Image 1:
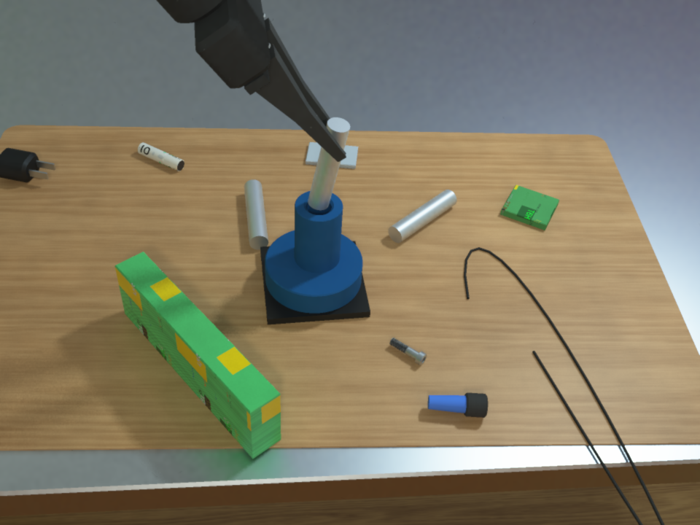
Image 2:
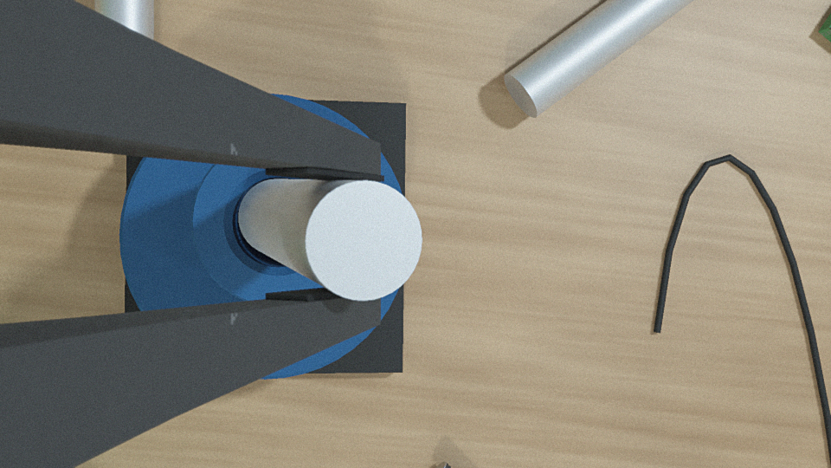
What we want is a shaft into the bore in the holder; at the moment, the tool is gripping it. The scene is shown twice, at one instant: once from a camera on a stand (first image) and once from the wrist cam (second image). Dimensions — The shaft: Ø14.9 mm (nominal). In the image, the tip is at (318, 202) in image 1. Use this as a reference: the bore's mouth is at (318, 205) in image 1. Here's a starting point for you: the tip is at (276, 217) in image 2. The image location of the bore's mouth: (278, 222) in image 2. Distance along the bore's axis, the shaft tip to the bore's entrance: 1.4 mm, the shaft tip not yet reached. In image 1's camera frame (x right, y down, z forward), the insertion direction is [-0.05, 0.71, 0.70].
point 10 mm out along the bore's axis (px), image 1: (319, 194)
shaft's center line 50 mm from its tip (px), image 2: (331, 231)
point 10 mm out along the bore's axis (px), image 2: (278, 221)
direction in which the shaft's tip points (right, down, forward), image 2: [-0.30, -0.06, 0.95]
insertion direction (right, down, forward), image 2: [-0.15, 0.00, 0.99]
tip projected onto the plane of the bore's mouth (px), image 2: (276, 217)
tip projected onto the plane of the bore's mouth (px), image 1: (318, 204)
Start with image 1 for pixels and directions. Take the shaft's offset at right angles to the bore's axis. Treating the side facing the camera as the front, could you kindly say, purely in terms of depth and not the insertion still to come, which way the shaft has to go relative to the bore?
Toward the front
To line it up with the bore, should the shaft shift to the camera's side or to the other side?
the camera's side
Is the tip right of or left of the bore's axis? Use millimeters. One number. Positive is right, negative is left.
-0.4
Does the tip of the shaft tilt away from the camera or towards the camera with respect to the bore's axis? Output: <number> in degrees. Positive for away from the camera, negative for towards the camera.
2
